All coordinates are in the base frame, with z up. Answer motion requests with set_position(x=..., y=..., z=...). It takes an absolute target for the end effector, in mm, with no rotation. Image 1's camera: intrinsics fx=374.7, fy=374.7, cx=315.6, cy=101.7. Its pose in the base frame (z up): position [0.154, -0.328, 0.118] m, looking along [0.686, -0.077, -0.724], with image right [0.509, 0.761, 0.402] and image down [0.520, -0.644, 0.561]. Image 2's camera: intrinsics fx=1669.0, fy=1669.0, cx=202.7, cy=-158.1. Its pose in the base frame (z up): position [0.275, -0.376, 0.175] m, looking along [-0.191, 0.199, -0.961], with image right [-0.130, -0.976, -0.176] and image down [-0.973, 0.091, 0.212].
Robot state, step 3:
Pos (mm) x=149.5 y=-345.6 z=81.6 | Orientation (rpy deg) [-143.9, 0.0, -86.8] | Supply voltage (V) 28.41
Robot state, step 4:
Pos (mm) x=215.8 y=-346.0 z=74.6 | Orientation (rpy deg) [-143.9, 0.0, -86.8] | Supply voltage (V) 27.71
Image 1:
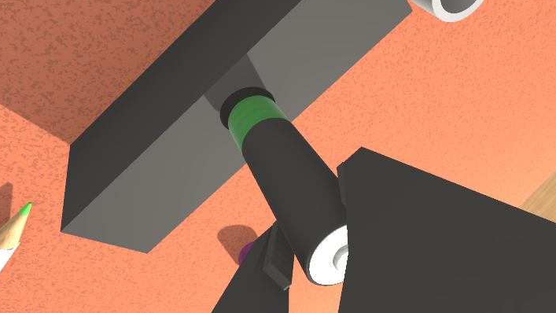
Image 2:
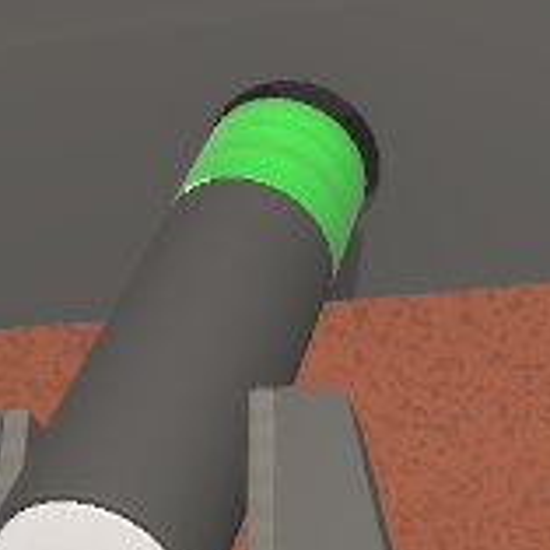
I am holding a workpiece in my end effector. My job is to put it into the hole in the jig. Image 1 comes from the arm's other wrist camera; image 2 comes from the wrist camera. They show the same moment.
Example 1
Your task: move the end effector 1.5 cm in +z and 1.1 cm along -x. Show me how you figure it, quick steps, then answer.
Now at x=215.8 y=-346.0 z=74.6
Move by x=-11.0 y=0.0 z=15.0
x: 215.8 - 11.0 = 204.8
y: -346.0 + 0.0 = -346.0
z: 74.6 + 15.0 = 89.6
Answer: set_position(x=204.8, y=-346.0, z=89.6)
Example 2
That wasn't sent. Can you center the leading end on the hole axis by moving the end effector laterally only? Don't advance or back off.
set_position(x=214.9, y=-346.1, z=74.6)
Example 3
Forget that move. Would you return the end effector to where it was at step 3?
set_position(x=149.5, y=-345.6, z=81.6)
